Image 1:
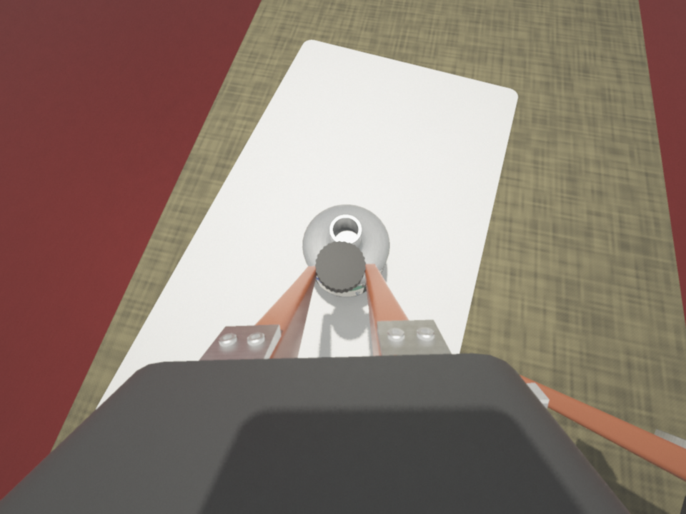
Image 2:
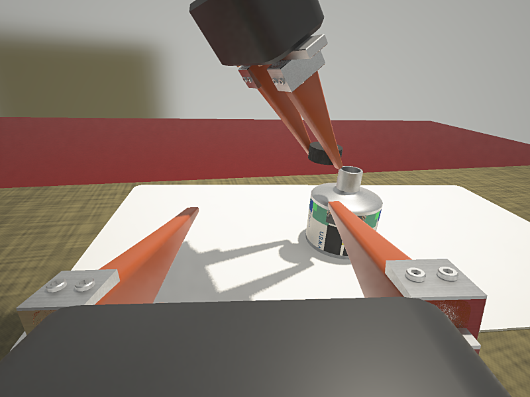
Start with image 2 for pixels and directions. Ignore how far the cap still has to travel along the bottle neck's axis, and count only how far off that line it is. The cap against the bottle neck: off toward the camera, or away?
toward the camera
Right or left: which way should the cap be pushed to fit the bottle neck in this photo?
It should be pushed to the right.
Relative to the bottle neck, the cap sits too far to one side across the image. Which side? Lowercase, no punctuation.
left
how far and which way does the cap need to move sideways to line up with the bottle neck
25.7 mm right
